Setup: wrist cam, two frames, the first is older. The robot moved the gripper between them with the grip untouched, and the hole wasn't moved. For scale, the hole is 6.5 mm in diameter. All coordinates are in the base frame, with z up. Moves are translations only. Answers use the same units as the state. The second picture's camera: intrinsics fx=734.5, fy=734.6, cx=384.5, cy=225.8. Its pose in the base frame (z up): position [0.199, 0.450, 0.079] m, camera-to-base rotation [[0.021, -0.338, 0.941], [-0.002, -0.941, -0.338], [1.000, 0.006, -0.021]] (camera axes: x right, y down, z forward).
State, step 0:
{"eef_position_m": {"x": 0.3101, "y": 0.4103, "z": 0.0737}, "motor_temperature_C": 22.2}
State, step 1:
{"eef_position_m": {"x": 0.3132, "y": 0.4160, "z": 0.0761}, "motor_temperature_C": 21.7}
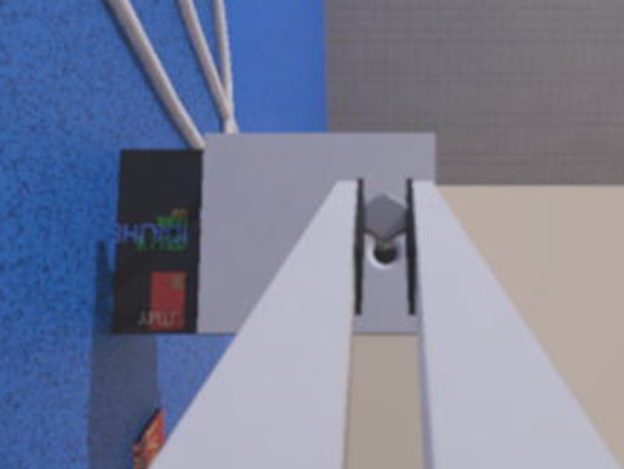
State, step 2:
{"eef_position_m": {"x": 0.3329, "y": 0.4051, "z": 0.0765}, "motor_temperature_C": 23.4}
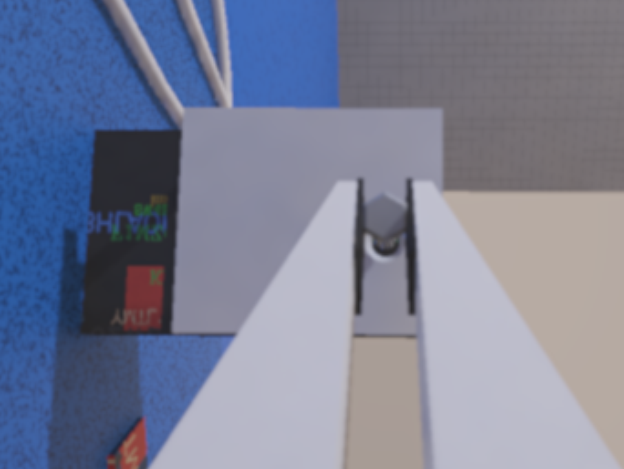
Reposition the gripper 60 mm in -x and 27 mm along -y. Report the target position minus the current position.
{"x": -0.0600, "y": -0.0270, "z": 0.0000}
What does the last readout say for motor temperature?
23.4 C
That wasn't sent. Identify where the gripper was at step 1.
{"x": 0.3132, "y": 0.4160, "z": 0.0761}
